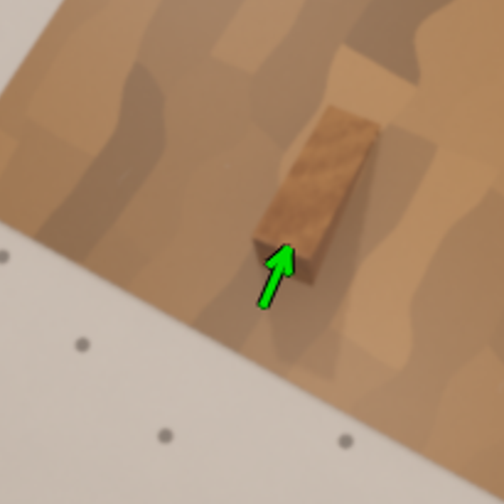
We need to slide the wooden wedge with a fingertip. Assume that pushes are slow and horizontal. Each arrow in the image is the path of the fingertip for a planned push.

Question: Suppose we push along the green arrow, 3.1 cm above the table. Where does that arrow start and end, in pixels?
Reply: From [263, 304] to [287, 250]

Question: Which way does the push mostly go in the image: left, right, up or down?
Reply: up

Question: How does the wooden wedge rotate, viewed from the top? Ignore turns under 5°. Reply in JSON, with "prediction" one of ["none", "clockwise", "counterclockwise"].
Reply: {"prediction": "none"}
